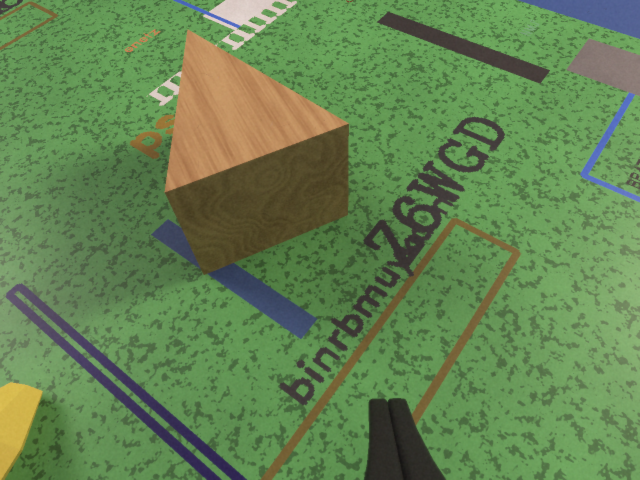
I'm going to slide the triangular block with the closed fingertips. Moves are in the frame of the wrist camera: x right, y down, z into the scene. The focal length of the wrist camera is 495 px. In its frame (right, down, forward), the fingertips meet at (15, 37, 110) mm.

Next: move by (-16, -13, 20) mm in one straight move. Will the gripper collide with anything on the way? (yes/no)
no
